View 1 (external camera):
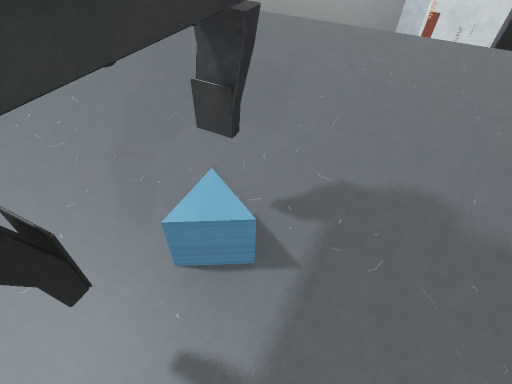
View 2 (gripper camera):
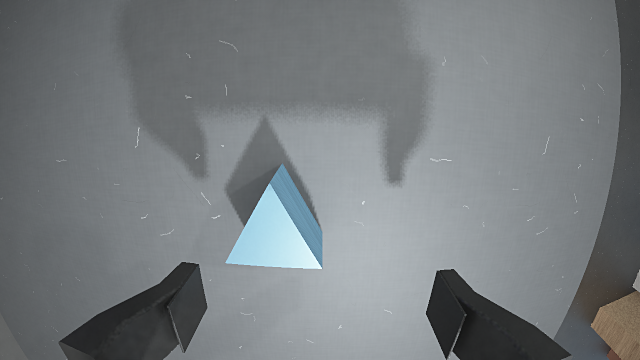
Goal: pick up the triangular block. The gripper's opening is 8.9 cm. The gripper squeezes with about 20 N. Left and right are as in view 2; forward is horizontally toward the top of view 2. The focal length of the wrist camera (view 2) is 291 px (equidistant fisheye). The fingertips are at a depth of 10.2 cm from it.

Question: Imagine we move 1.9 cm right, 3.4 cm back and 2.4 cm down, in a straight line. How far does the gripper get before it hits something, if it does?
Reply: All the way
